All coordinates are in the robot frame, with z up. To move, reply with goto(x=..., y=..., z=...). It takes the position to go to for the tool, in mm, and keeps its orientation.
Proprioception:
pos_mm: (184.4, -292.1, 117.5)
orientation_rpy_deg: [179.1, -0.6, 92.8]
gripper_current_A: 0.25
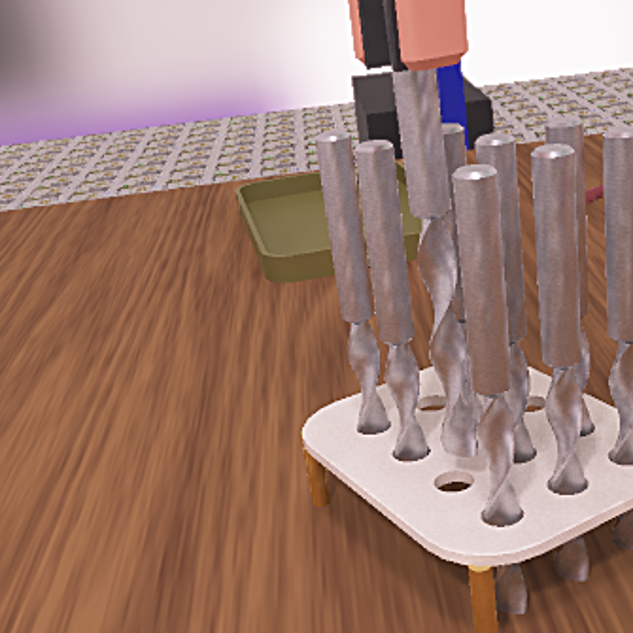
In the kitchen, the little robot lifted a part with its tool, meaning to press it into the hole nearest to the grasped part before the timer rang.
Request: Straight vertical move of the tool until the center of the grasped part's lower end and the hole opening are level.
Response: goto(x=184.4, y=-292.1, z=109.2)
